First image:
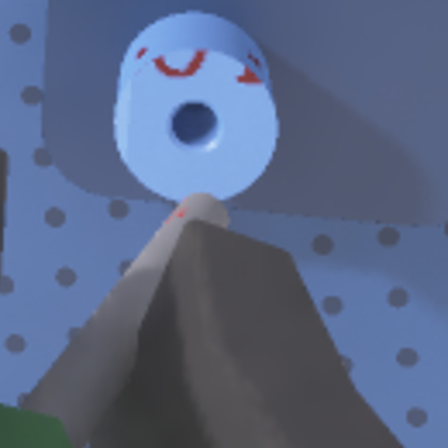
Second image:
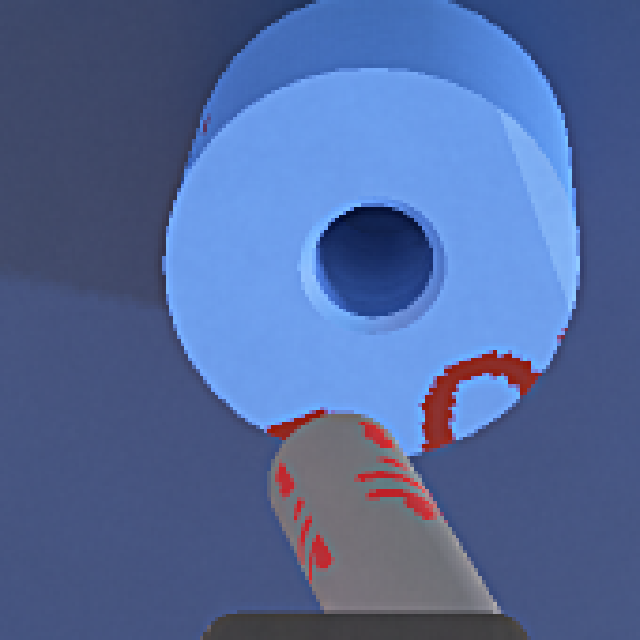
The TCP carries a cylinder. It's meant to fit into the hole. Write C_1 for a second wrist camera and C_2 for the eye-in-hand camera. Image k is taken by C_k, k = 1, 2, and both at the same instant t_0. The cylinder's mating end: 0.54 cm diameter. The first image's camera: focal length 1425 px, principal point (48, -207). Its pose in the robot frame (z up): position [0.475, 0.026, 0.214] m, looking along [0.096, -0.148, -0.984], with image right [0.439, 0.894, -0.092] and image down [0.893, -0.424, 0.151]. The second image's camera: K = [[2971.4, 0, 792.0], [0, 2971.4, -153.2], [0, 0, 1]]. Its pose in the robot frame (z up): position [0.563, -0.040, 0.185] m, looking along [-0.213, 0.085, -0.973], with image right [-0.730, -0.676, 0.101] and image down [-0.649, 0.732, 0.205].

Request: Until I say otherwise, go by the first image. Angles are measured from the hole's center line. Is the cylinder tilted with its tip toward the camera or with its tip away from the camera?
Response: It's tilted 7° with its tip away from the camera.
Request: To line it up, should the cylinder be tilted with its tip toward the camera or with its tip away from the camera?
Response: Tilt it 7° with its tip toward the camera.
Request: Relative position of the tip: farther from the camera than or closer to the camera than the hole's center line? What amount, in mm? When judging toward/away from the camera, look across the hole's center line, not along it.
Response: 0.3 mm farther
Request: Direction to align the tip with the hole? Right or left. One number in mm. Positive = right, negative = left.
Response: -0.6
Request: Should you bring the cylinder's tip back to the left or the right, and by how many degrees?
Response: The left, 14°
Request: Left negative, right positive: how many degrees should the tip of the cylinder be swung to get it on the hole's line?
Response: -14°
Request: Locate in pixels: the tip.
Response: (203, 217)
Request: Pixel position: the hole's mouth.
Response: (195, 126)
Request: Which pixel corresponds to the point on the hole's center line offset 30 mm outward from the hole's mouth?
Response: (198, 242)
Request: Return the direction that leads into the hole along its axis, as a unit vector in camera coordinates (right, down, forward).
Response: [0.09, -0.15, 0.98]
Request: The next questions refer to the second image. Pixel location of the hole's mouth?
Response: (373, 265)
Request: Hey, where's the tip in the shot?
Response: (335, 474)
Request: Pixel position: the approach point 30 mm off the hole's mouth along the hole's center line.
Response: (343, 542)
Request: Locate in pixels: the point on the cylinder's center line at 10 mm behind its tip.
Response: (395, 585)
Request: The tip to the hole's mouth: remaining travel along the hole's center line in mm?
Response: 23.8 mm
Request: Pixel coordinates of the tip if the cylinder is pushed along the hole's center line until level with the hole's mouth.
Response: (359, 266)
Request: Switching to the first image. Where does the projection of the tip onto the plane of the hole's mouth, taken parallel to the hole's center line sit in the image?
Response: (200, 128)
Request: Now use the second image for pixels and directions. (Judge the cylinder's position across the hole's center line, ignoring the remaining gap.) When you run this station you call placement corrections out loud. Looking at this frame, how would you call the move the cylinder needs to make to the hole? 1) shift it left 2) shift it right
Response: 2
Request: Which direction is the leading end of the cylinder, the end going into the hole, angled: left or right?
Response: left
